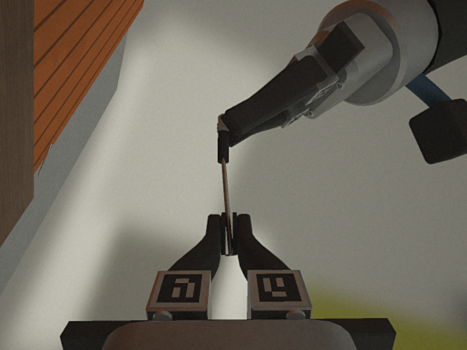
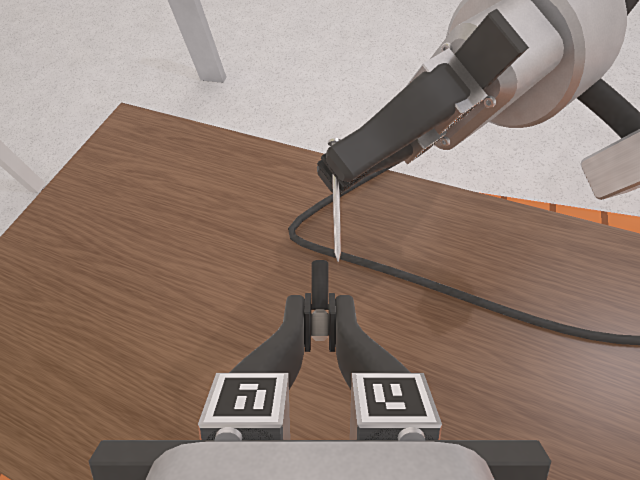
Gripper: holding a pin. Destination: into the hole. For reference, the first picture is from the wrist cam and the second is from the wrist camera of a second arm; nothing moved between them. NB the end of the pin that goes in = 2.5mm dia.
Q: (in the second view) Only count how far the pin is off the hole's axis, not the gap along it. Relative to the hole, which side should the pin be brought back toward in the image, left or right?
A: Left

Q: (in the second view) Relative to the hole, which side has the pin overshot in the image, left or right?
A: Right

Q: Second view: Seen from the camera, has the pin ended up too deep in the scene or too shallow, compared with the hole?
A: Too deep

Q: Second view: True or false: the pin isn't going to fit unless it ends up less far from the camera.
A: True

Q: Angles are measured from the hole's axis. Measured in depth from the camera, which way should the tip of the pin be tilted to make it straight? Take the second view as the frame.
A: Toward the camera

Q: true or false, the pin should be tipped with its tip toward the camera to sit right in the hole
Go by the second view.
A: true
